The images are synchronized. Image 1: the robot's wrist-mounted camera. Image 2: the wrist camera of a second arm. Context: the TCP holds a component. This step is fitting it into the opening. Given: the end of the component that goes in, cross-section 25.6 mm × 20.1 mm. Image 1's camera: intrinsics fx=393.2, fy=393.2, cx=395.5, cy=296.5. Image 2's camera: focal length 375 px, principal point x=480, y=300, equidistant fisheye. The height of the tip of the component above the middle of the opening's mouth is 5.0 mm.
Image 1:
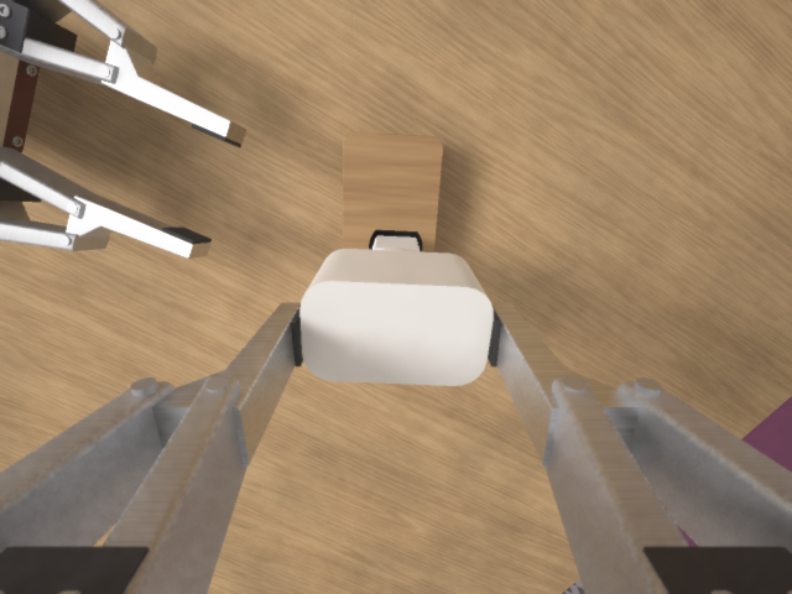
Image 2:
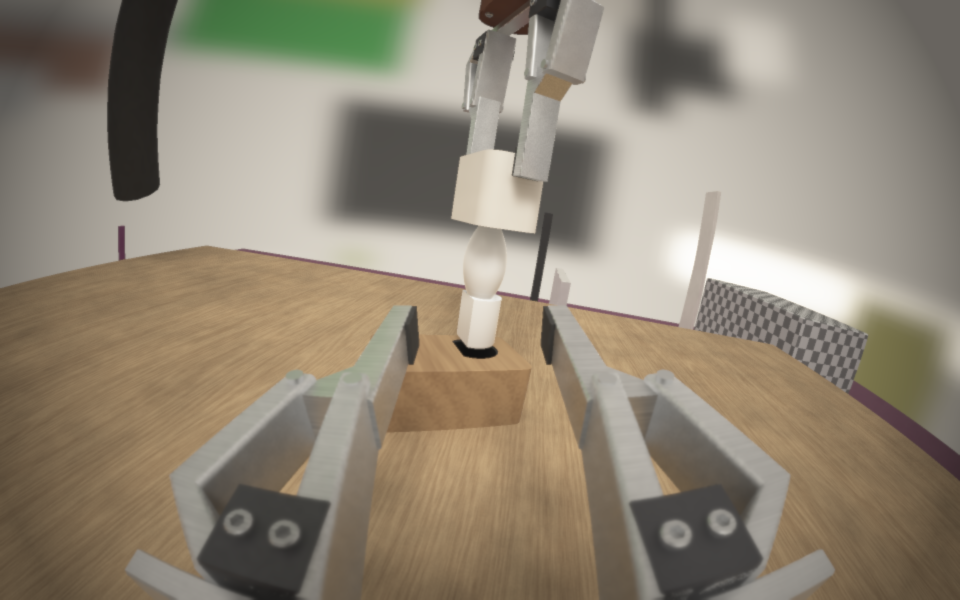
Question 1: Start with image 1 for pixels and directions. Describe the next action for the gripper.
It's lined up and straight, so guide it straight in.
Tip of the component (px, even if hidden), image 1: x=395, y=248
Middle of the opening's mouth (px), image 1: x=395, y=247
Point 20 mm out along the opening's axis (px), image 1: x=395, y=257
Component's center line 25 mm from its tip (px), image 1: x=395, y=261
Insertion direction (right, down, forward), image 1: [0.00, -0.36, 0.93]
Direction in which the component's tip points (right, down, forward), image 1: [0.00, -0.36, 0.93]
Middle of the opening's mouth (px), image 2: x=472, y=348
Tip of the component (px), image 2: x=473, y=340
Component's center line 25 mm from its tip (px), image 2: x=479, y=300
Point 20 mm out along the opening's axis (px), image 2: x=477, y=317
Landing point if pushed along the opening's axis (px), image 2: x=471, y=348
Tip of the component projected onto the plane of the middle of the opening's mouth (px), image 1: x=395, y=246
